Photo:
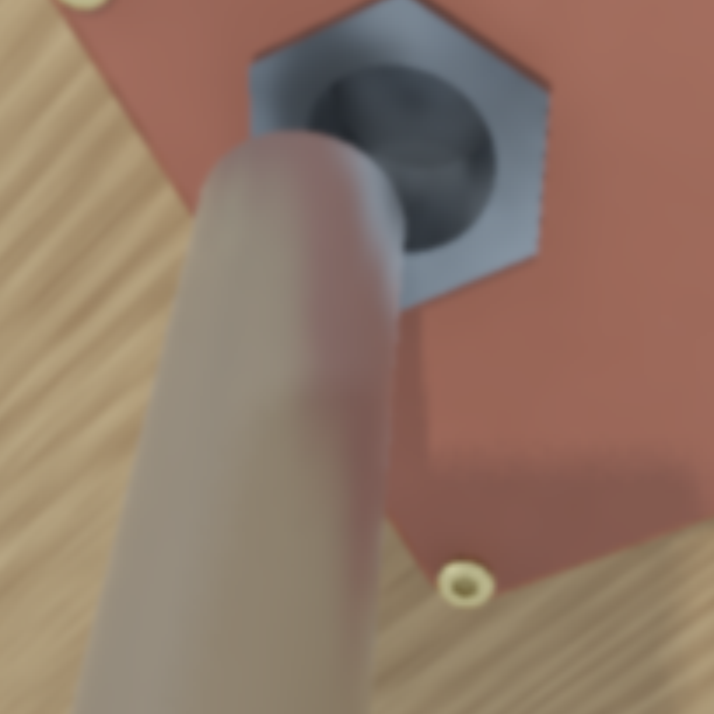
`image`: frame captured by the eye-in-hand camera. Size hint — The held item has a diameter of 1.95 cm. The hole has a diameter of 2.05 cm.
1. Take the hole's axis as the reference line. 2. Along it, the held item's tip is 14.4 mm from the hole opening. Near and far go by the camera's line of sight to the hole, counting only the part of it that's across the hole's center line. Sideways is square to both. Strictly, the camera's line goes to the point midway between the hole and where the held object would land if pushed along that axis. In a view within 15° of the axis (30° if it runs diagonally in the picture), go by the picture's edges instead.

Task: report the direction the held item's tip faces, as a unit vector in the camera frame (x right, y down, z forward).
[-0.05, -0.69, 0.73]
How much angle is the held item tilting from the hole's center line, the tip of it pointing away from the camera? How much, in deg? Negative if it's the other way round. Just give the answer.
-5
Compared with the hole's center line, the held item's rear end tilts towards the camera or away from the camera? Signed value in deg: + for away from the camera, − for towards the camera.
5
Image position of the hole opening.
(397, 162)
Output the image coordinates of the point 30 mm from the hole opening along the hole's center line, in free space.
(361, 296)
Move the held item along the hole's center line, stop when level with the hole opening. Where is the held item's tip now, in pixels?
(324, 164)
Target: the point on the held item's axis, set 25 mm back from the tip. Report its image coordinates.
(277, 381)
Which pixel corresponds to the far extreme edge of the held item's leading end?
(277, 302)
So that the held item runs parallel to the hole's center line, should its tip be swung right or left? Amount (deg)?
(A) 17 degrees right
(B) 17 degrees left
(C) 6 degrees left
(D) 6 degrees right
D
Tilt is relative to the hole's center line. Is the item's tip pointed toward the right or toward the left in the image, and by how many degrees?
Toward the left, 6°
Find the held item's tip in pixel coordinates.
(302, 223)
